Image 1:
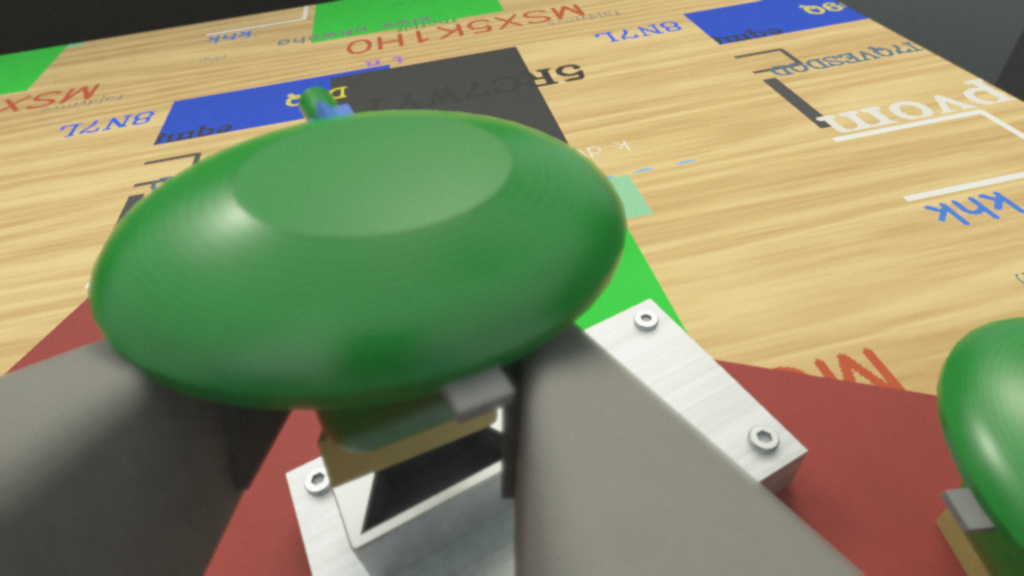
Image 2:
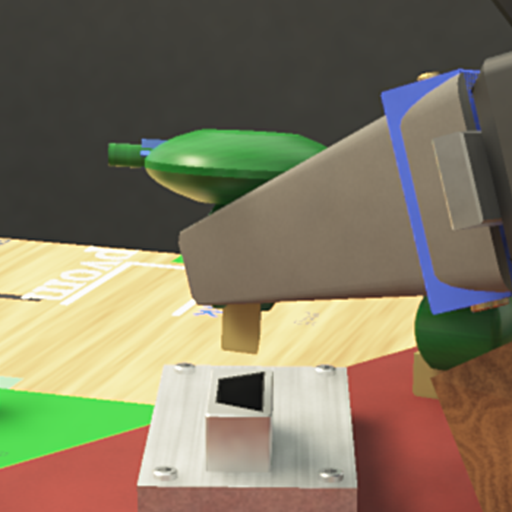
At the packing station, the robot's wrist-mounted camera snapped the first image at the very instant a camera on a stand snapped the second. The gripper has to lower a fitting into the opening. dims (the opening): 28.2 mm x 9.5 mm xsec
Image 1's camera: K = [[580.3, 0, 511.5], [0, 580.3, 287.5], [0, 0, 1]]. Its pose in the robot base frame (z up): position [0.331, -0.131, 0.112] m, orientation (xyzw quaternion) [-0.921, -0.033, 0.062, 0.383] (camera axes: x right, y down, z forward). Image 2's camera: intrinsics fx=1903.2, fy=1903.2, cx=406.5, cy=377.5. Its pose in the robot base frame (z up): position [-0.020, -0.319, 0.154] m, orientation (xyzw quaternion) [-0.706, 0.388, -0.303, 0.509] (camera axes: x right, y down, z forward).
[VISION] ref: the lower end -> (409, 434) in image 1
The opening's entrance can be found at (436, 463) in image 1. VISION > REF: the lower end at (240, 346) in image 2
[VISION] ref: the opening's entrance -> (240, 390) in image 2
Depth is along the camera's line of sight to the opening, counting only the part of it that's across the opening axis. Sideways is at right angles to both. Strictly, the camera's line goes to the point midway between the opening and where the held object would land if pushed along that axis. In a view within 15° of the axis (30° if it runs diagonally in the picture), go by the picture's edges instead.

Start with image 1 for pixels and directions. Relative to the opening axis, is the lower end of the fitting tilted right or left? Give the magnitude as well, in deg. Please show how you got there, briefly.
Lower end at (409, 434)
30 mm back along its center line: (393, 287)
If it were straight, that would be at (354, 295)
The difference has a component of 39.1 px right
At about 8.83 px/mm, that's 39.1 / 8.83 = 4.4 mm
Its tail end leans asin(4.4 / 30) = 8° that way, so its lower end points left
=> 8° left
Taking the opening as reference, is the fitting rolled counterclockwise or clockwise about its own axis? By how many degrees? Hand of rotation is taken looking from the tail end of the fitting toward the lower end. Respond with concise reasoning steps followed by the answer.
Across its lower end, its midline runs from (332, 464) to (479, 407)
Matched to the opening, that would run from (332, 464) to (479, 406)
So it's rolled about 0°
=> 0°
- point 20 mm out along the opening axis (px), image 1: (410, 392)
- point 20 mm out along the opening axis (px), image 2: (241, 303)
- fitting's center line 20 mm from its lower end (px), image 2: (244, 254)
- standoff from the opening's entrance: 10.9 mm
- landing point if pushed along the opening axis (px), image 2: (240, 394)
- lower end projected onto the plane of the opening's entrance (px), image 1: (423, 469)
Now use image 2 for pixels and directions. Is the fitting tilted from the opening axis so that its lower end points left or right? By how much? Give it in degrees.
2° left
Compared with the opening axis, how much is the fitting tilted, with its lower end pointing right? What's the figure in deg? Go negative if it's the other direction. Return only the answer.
-2
